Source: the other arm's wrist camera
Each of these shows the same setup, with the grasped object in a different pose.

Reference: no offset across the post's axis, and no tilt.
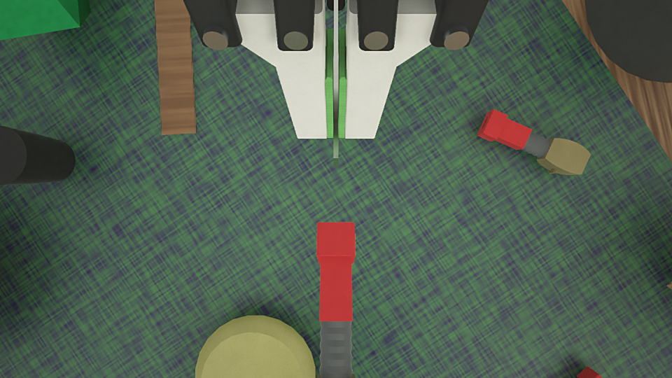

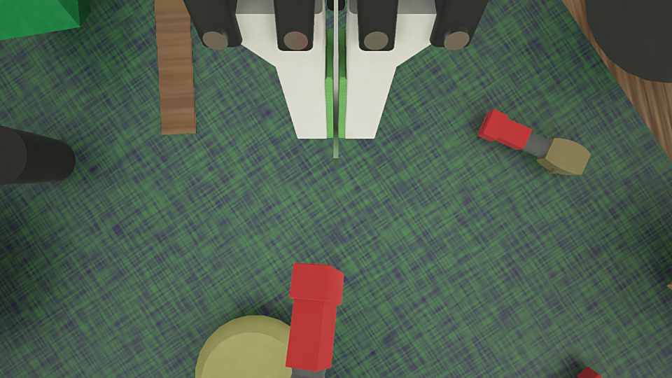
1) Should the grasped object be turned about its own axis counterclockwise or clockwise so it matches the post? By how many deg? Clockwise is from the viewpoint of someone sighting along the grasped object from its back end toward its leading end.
clockwise, 16 degrees
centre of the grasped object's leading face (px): [320, 268]
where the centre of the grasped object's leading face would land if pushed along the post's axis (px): [321, 163]
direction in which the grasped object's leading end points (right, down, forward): [0.10, -0.94, 0.34]

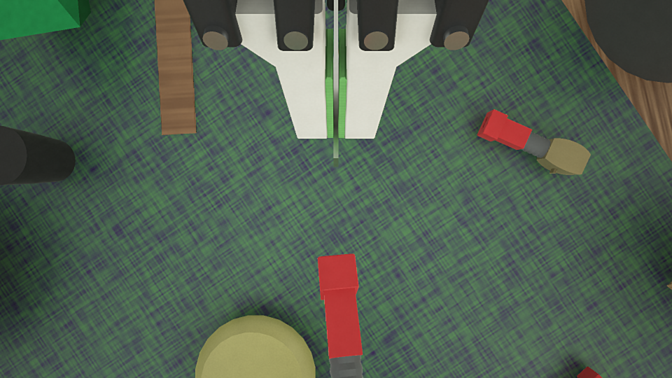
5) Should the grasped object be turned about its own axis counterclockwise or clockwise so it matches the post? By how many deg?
counterclockwise, 2 degrees
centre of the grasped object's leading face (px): [335, 262]
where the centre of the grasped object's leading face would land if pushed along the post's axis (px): [335, 167]
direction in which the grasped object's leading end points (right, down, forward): [-0.10, -0.89, 0.44]

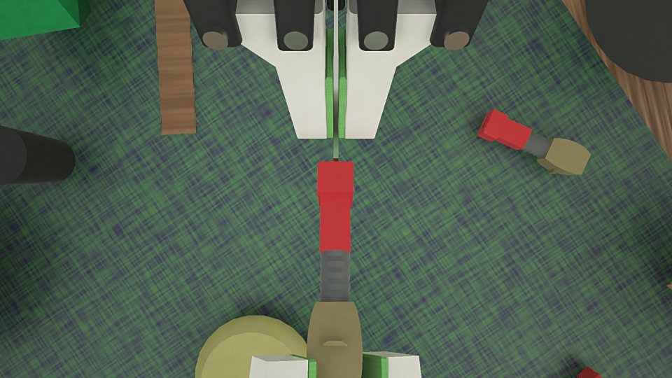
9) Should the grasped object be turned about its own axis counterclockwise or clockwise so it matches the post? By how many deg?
0 degrees
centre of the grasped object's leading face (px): [335, 171]
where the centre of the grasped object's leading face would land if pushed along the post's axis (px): [335, 162]
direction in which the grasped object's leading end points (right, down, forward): [0.00, -0.94, 0.34]

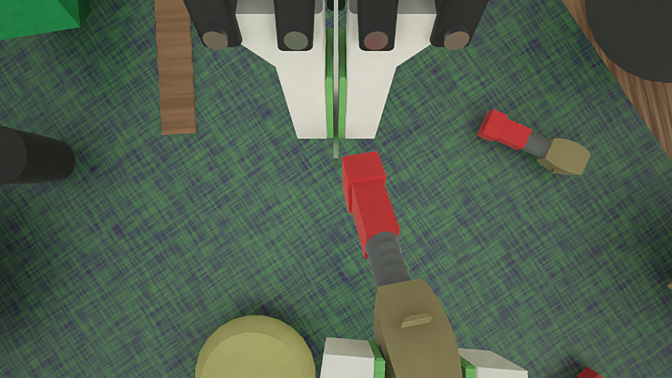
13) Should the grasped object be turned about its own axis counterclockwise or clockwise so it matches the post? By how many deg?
0 degrees
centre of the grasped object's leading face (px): [359, 171]
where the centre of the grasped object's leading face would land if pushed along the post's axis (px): [359, 157]
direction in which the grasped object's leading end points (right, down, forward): [-0.18, -0.76, 0.62]

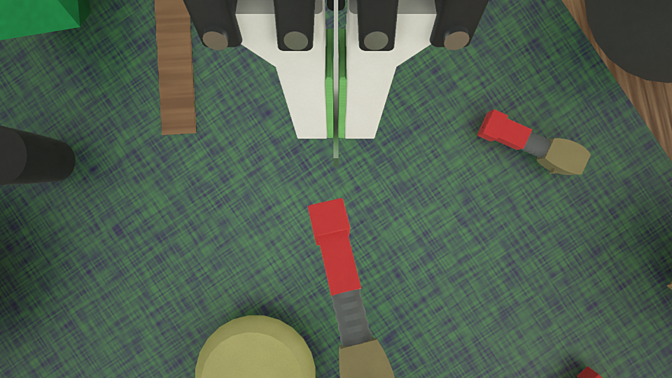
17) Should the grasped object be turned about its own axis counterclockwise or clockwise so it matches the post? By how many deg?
0 degrees
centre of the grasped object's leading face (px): [325, 208]
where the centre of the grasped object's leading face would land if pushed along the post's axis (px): [326, 165]
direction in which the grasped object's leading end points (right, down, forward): [-0.23, -0.92, 0.31]

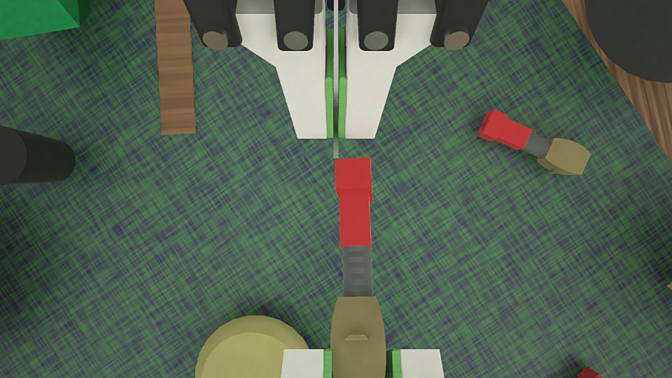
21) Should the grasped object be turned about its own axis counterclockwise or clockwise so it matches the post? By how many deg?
clockwise, 7 degrees
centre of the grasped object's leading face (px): [354, 168]
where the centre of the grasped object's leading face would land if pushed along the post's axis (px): [354, 162]
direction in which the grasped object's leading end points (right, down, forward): [-0.01, -0.94, 0.34]

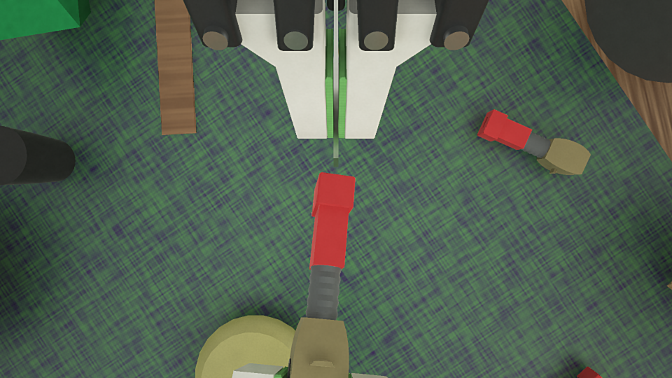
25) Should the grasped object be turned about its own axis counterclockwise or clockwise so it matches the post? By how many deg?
counterclockwise, 9 degrees
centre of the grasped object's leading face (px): [333, 183]
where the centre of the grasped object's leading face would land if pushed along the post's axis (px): [334, 161]
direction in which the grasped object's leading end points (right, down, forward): [0.09, -0.94, 0.34]
